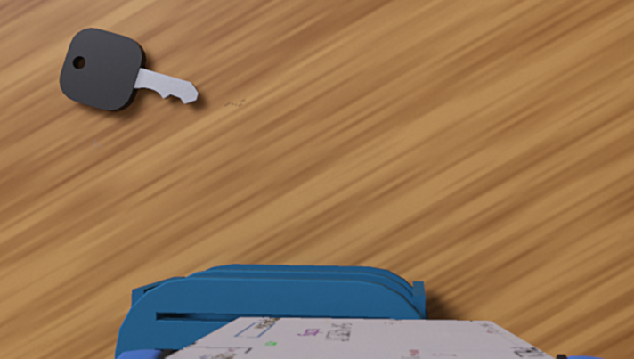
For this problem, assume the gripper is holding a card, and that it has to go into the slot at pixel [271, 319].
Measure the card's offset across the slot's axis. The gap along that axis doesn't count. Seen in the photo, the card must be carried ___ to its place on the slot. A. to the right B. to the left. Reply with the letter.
B
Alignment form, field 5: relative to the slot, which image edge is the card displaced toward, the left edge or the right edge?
Right edge
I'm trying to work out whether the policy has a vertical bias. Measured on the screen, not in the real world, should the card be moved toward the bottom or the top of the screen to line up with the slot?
Bottom
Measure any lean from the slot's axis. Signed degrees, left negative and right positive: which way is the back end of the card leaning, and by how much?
+4°
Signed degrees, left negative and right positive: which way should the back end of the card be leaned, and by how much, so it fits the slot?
-4°
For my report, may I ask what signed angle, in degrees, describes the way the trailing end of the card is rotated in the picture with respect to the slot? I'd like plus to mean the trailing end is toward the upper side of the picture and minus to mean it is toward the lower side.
+4°
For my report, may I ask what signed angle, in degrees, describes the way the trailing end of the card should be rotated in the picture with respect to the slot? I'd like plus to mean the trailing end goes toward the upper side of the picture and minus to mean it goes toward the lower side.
-4°
